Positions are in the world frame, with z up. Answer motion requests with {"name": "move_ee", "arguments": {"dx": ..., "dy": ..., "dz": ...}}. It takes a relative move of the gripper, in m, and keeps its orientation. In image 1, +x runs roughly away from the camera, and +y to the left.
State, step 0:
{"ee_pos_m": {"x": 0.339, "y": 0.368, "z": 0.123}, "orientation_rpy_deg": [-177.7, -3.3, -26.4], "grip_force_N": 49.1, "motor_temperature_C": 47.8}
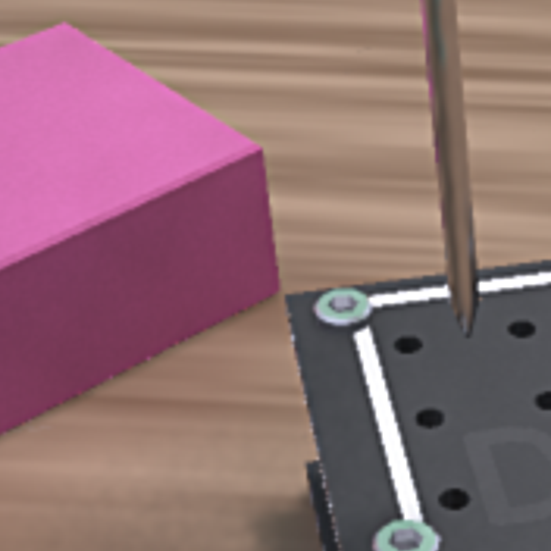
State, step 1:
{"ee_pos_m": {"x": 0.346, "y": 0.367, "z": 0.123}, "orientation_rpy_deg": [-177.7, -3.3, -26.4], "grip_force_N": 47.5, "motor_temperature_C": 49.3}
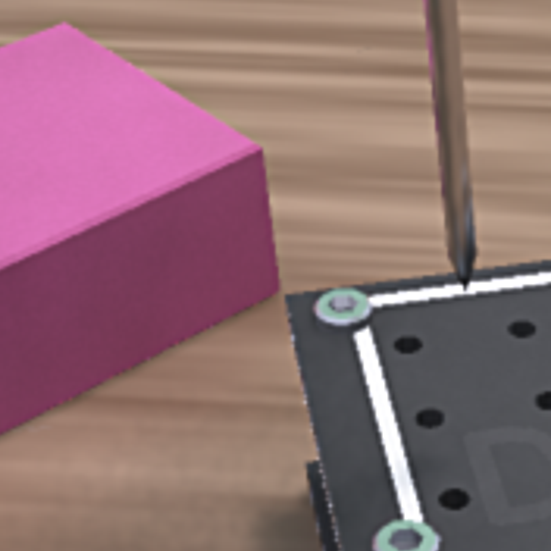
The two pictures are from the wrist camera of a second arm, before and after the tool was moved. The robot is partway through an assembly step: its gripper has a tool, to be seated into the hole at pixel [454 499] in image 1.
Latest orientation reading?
[-177.7, -3.3, -26.4]
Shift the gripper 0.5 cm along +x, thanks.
{"name": "move_ee", "arguments": {"dx": 0.005, "dy": 0.000, "dz": 0.000}}
